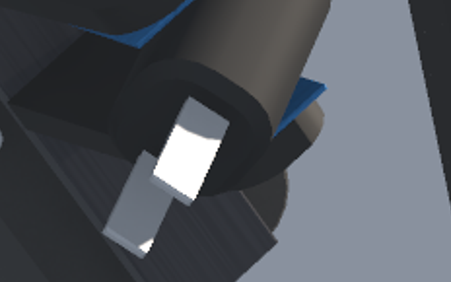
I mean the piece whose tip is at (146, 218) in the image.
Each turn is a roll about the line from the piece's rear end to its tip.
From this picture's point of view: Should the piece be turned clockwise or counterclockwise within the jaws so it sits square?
clockwise

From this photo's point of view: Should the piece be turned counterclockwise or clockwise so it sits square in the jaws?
clockwise

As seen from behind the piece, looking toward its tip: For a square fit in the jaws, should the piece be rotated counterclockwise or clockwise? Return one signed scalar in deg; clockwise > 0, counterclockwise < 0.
-27
